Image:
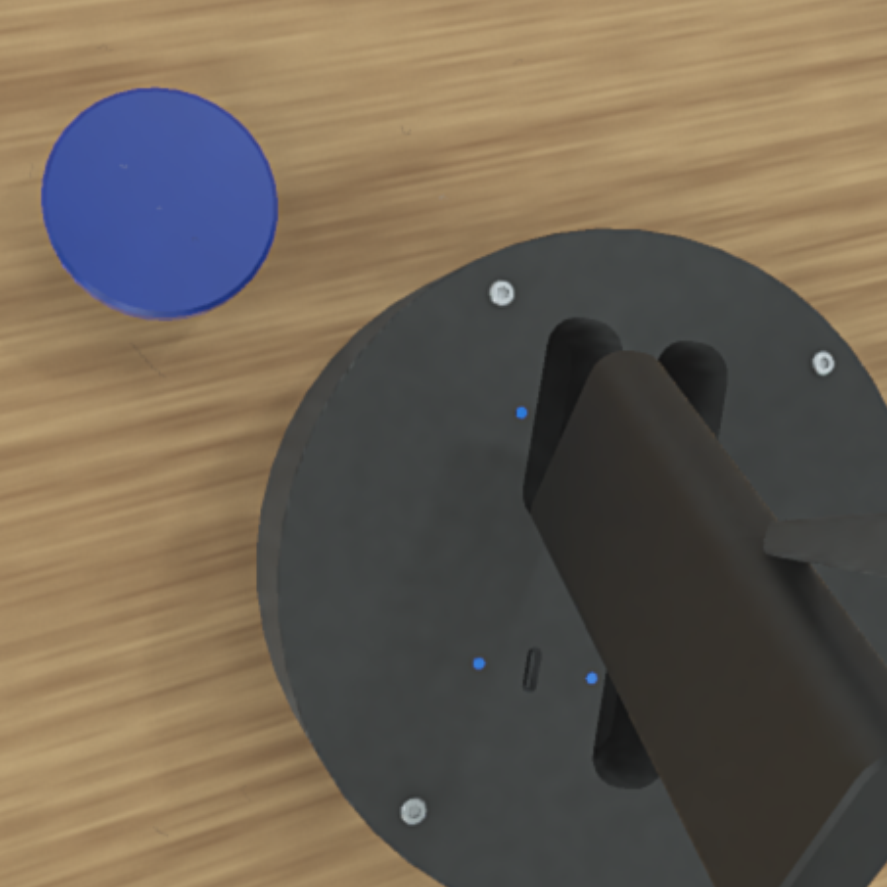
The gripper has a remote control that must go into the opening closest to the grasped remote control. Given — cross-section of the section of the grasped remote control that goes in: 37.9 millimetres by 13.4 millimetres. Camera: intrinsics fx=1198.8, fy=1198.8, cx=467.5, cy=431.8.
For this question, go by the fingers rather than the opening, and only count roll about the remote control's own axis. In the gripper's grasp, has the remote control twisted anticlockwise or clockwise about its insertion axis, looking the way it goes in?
Anticlockwise
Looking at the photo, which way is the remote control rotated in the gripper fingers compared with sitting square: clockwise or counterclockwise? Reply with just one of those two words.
counterclockwise
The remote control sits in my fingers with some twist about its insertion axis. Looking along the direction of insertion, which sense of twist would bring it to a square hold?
Clockwise
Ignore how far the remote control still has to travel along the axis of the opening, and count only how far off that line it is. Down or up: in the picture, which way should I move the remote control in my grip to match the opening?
up
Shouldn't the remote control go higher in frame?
Yes
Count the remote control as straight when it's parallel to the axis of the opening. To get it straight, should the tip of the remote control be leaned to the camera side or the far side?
Lean it 3° to the far side.
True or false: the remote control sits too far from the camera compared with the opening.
False
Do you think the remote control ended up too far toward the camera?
Yes
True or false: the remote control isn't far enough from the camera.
True
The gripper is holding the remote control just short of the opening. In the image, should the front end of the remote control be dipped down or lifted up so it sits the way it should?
down
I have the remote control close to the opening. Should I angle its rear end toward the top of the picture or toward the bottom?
Top
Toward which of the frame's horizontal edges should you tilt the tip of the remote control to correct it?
Toward the bottom edge
